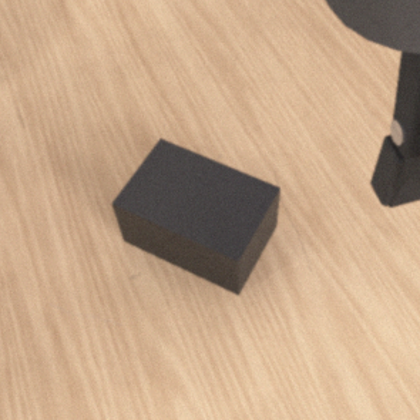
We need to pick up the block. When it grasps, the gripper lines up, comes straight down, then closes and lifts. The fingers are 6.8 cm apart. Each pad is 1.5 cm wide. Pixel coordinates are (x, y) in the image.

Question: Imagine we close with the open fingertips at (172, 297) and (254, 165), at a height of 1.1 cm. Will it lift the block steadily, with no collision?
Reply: Yes
